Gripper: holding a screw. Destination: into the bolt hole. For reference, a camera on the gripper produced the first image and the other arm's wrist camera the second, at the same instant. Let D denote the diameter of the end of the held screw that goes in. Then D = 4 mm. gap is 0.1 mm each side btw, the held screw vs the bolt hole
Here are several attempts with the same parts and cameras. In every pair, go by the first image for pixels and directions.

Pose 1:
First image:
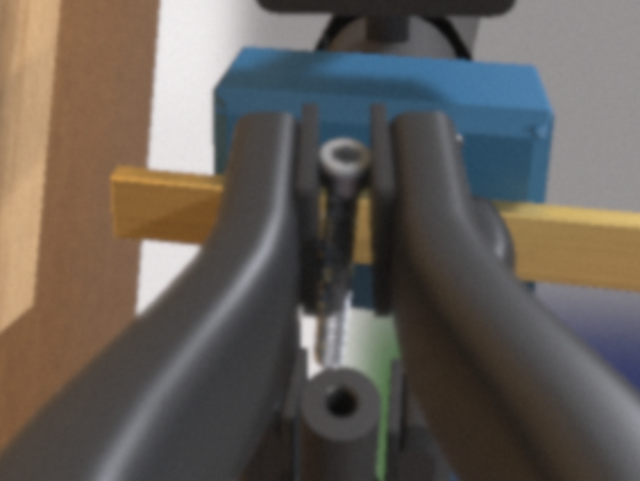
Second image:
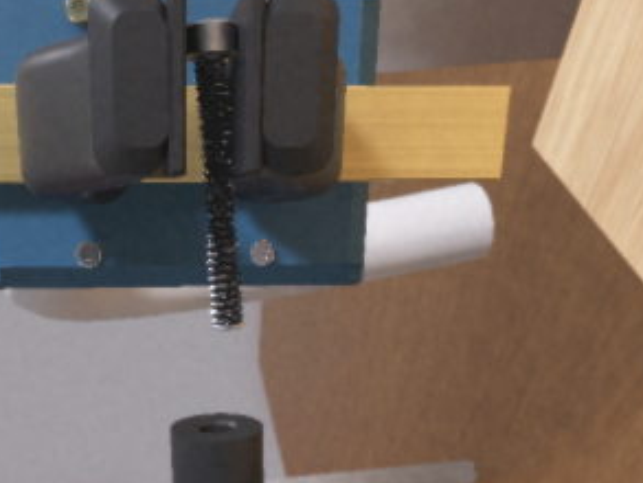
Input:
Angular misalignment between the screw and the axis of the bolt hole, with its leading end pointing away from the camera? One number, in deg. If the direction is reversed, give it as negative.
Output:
0
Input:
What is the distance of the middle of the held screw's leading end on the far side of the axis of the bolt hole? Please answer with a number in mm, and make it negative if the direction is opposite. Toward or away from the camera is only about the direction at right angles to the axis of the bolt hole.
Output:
-2.1
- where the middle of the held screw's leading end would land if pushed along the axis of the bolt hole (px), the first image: (326, 415)
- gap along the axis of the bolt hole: 11.3 mm

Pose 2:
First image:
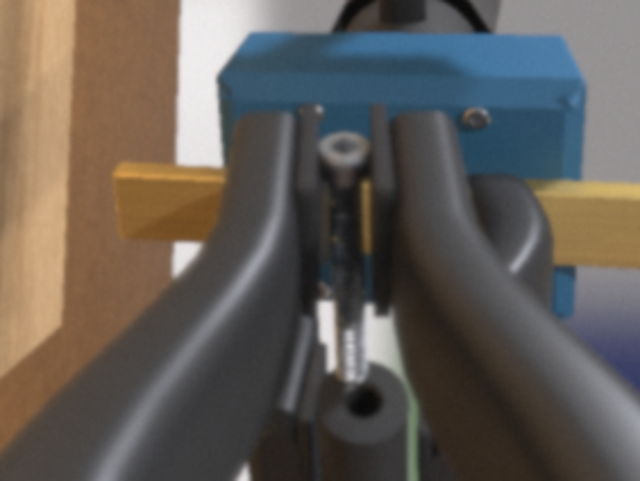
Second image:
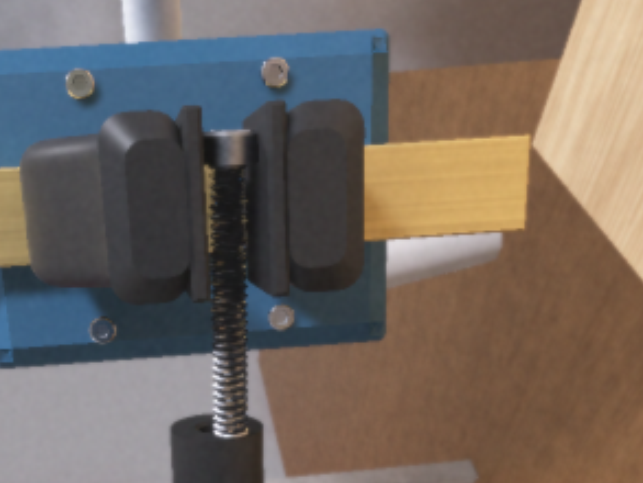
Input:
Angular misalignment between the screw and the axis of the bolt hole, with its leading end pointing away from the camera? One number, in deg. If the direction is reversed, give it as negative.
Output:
-5
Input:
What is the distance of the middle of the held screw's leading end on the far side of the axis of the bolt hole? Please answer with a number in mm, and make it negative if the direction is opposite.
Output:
3.7
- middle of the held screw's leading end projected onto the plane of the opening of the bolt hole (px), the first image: (351, 372)
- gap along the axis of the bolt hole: 0.3 mm
